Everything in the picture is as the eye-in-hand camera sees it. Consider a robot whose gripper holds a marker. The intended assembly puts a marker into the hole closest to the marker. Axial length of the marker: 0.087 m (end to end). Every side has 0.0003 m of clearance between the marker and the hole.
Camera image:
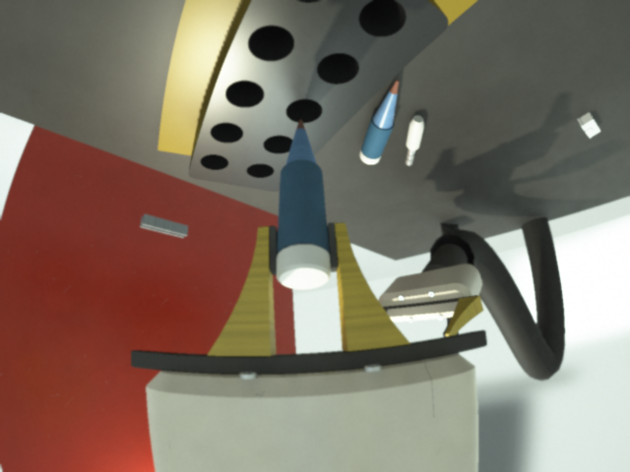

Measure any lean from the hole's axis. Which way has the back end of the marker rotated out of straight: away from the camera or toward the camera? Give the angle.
Toward the camera, 15°

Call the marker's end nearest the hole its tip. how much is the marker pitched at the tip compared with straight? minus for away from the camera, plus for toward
-15°

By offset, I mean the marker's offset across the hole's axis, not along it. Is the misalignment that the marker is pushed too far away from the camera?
Yes

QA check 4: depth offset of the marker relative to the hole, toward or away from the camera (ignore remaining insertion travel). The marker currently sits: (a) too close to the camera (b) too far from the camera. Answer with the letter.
b

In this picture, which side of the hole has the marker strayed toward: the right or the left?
It has strayed toward the left.

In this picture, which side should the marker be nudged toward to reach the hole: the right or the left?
It should be nudged toward the right.

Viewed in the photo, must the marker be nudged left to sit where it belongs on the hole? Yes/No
No
